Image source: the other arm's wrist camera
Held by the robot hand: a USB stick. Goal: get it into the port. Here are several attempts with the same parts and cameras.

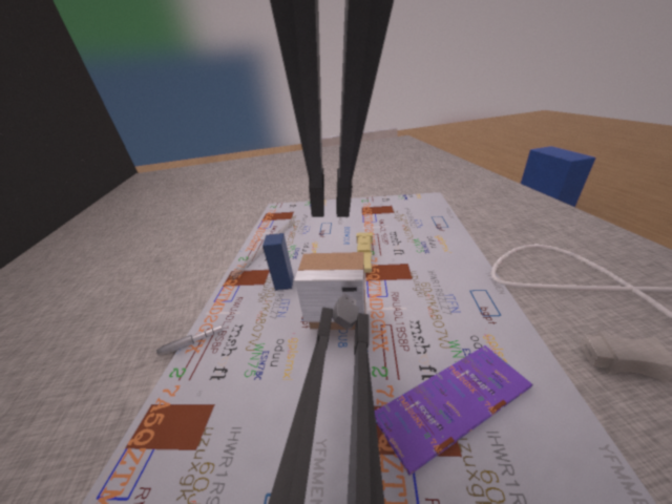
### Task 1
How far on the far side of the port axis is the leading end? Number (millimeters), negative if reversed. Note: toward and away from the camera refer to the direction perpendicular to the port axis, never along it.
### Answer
+2.2
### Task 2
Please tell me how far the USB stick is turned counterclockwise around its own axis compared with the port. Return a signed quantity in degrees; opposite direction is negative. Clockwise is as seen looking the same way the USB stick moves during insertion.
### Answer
-34
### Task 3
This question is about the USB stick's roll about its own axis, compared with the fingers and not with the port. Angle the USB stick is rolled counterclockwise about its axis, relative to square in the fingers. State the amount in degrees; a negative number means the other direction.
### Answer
-22
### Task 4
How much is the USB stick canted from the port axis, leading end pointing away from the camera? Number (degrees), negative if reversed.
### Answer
+15
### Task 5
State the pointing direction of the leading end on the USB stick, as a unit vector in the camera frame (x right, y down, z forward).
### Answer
[0.17, -0.33, 0.93]

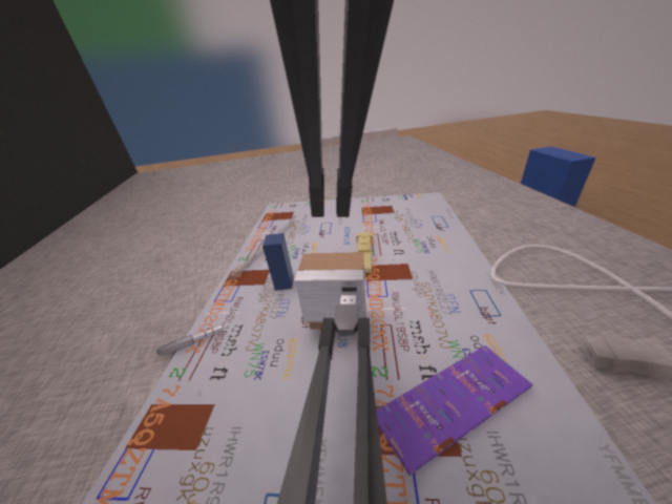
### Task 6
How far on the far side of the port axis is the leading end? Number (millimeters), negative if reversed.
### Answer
0.0
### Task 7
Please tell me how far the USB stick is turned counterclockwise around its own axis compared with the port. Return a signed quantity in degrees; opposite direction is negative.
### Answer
0
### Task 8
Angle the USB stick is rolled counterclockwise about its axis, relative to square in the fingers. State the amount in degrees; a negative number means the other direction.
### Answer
0
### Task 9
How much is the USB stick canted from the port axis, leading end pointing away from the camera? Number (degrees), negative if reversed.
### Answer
0
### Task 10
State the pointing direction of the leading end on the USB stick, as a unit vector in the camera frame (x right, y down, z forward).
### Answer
[0.09, -0.57, 0.82]

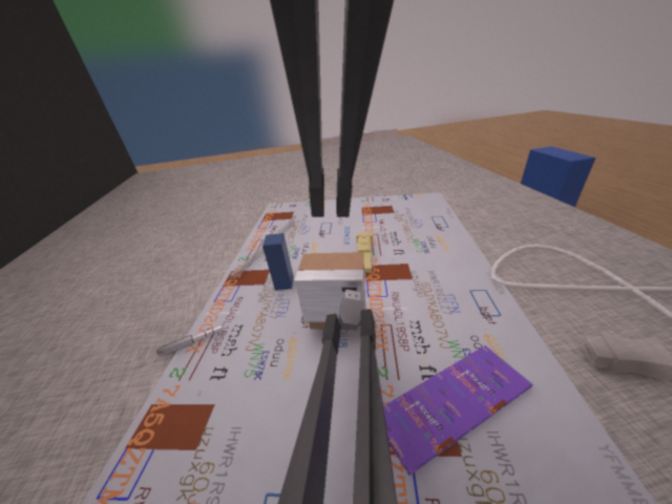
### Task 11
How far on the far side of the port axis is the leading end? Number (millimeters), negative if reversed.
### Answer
-1.9
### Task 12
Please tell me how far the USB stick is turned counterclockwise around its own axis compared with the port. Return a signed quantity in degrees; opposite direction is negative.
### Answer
-12
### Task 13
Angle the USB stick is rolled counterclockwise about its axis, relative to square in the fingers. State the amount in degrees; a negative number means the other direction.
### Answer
-22
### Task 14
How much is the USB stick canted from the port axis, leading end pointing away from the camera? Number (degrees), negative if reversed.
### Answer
0
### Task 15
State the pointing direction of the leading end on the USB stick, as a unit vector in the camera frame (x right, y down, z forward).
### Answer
[0.11, -0.57, 0.82]

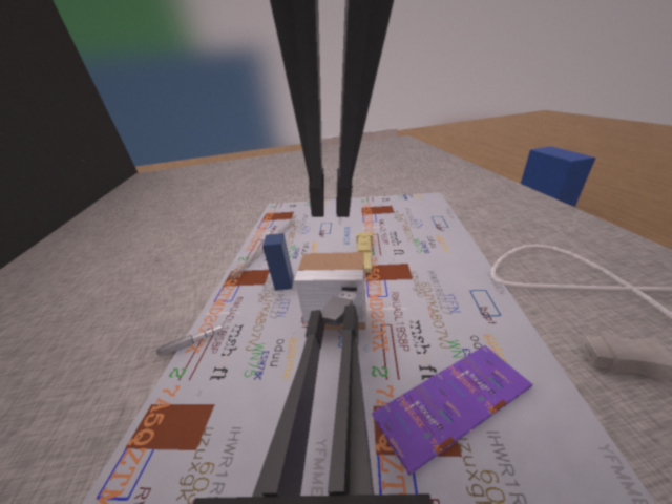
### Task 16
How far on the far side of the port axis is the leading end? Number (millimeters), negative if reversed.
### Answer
0.0
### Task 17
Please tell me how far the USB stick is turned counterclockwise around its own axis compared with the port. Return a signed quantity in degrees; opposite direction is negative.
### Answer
+4
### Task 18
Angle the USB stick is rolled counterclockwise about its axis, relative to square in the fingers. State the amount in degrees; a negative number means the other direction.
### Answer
-6
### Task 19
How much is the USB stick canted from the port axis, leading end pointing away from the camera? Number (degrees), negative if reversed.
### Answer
+3
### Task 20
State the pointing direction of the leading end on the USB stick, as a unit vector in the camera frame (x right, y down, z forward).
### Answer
[0.43, -0.46, 0.78]

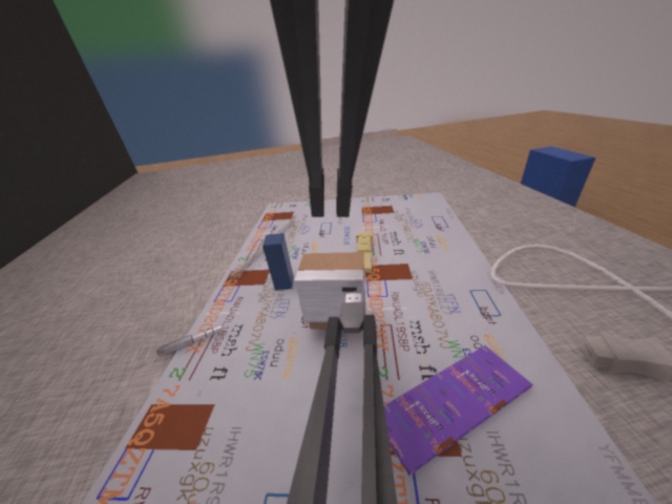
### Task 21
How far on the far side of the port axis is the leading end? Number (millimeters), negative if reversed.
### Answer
-2.0
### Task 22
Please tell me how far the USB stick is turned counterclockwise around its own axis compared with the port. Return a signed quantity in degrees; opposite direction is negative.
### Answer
+2
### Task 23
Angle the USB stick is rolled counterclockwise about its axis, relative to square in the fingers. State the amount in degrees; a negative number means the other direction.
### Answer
-3
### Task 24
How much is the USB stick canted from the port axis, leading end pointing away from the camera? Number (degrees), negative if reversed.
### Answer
0
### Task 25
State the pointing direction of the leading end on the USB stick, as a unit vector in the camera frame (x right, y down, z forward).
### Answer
[0.09, -0.57, 0.82]
